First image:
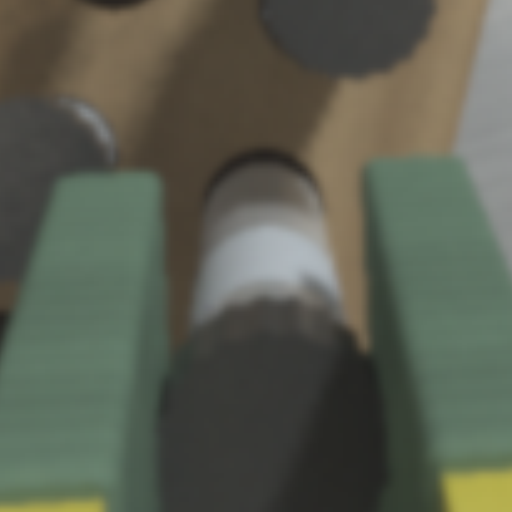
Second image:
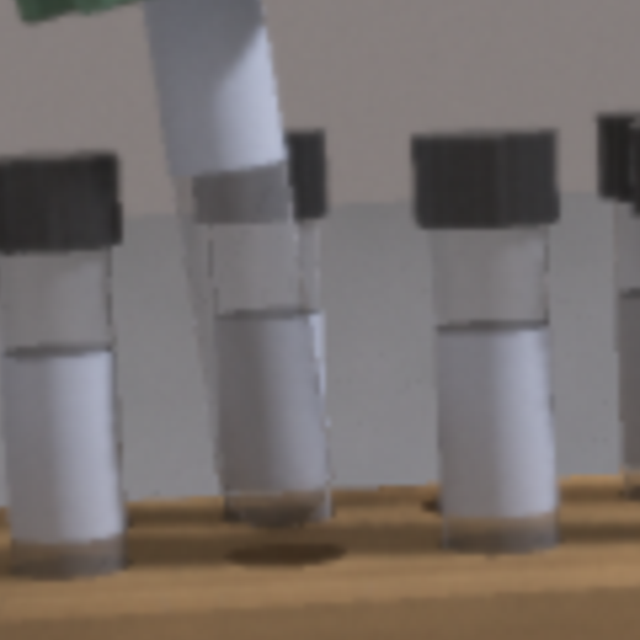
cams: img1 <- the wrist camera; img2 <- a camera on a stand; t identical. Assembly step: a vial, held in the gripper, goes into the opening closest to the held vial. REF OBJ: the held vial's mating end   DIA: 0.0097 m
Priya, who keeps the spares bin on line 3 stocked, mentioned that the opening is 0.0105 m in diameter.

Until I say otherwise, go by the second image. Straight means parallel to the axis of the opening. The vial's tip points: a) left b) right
b

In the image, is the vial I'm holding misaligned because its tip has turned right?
Yes
